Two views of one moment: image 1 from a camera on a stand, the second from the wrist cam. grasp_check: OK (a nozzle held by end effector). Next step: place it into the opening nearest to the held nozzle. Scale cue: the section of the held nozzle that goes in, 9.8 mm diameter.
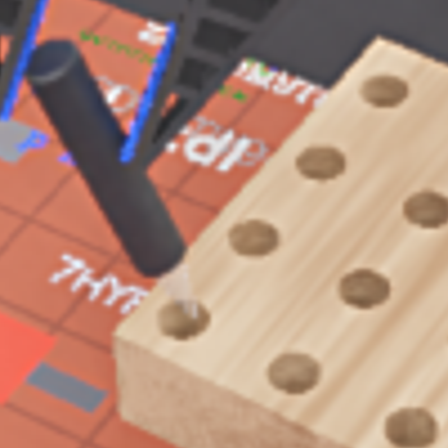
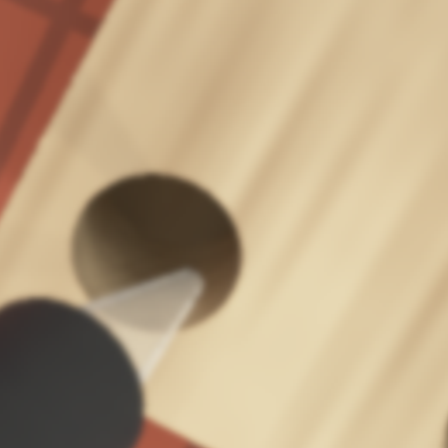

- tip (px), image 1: (194, 315)
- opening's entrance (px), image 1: (183, 319)
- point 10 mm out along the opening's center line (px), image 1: (181, 291)
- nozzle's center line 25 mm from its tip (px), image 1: (156, 248)
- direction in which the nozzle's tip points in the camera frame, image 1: [0.36, 0.66, 0.66]
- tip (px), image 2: (190, 281)
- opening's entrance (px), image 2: (155, 253)
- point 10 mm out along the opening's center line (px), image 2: (140, 298)
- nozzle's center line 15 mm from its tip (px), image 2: (102, 351)
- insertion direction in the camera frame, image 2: [0.31, -0.30, 0.90]
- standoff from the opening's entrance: 3.0 mm
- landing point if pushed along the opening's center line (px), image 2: (194, 268)
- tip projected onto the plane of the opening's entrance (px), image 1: (194, 323)
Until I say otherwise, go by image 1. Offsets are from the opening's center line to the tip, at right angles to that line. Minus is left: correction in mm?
-2.8 mm
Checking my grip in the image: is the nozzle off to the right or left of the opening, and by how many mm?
Right, 2.8 mm
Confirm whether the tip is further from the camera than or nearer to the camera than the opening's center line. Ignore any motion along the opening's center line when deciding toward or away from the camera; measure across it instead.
nearer
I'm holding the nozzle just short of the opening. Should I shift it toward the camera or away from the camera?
I should shift it away from the camera.
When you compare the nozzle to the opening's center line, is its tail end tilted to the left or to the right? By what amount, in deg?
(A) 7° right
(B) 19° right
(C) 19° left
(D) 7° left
C
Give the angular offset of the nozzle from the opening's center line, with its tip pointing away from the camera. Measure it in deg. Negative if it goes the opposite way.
-1
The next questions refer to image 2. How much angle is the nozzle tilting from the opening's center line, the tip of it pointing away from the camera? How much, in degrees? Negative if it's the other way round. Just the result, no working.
-7
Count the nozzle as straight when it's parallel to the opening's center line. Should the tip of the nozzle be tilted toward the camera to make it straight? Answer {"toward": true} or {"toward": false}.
{"toward": false}
